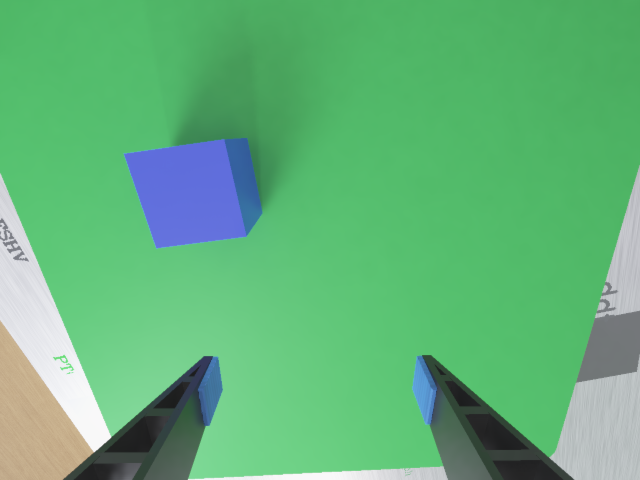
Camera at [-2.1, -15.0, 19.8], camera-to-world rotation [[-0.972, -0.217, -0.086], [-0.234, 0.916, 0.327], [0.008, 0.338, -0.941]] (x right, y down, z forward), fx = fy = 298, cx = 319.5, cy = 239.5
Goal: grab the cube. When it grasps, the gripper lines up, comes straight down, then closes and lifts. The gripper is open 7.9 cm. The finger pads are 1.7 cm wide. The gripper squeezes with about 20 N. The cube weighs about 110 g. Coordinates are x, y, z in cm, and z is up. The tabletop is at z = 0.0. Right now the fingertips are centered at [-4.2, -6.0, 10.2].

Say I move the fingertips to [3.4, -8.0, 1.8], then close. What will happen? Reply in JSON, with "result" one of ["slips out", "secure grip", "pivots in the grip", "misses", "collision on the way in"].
{"result": "secure grip"}

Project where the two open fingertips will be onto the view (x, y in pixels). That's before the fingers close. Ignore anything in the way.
[144, 226] and [270, 226]
